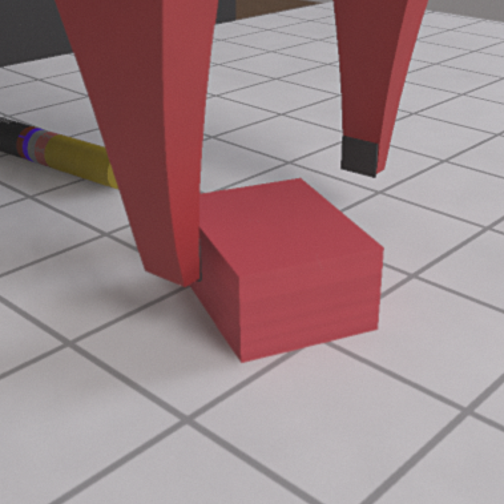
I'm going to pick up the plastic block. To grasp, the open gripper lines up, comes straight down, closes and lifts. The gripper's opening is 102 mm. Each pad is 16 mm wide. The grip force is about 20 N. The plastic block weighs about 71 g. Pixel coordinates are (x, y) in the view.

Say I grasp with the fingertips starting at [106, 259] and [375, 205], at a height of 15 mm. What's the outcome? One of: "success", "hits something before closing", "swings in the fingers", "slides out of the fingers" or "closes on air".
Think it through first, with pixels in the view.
Way in: clear.
The fingers overlap it by 14 mm from their tips.
Width at the pads: 46 mm
Once gripped, the pads press on it head-on.
Weight: about 71 g
Center of mass: [273, 261], 26 mm horizontally from the middle of where it's gripped
The pads can hold that.
Answer: success
